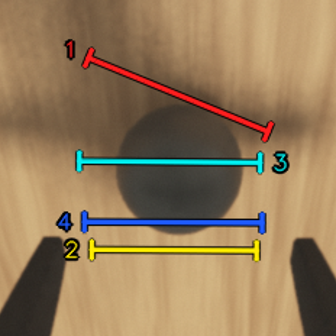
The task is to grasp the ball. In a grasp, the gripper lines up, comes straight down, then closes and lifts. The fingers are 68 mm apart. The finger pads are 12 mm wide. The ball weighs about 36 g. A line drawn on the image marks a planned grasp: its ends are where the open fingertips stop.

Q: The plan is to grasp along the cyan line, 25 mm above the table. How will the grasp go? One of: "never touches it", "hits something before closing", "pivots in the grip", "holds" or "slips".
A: holds
